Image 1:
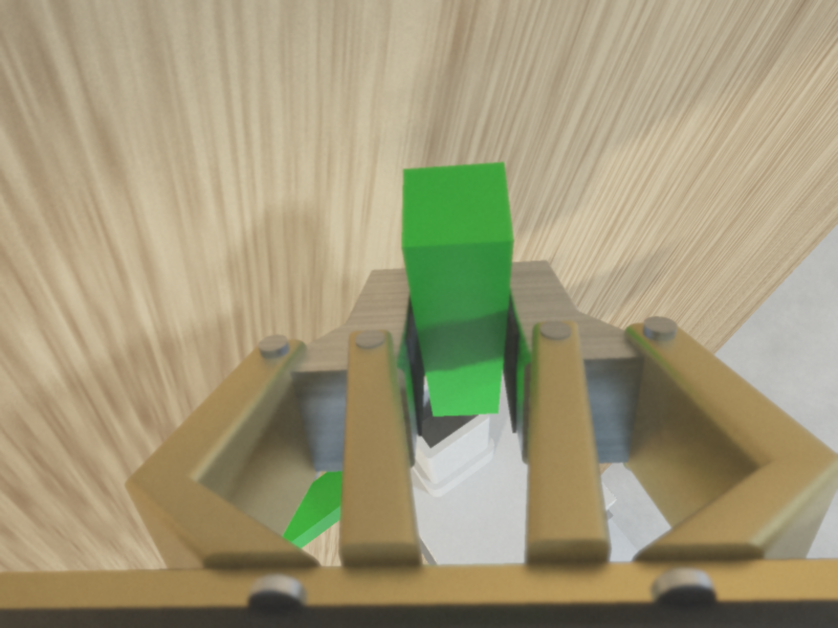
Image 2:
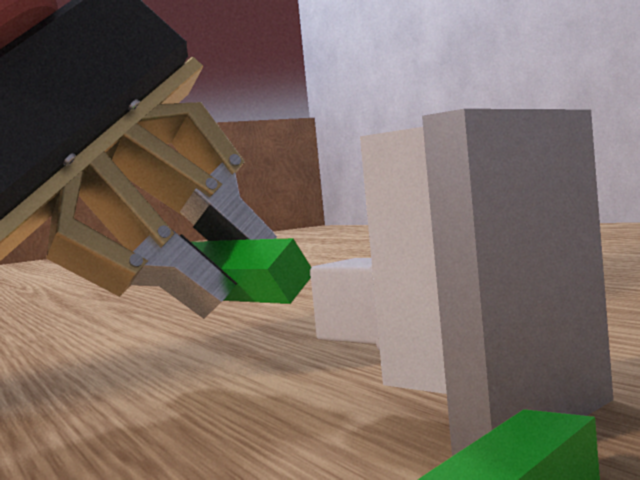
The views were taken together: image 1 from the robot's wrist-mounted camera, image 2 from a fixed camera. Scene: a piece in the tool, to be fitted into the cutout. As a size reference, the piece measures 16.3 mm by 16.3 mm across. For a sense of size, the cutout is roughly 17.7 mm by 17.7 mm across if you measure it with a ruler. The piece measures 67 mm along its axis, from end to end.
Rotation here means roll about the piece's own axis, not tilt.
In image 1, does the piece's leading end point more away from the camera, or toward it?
away
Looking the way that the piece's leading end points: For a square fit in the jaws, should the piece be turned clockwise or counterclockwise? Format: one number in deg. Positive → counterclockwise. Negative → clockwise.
0.0
